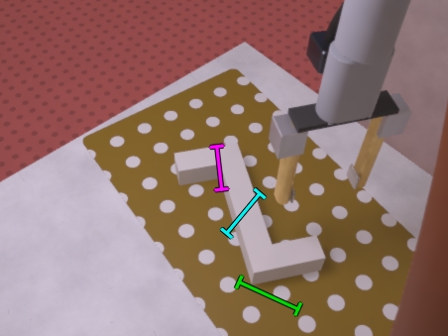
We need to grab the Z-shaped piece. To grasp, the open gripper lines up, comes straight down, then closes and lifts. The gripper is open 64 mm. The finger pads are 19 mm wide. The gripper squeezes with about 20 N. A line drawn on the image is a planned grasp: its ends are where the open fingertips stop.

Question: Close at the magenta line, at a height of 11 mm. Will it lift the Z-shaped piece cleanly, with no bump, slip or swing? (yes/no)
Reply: no
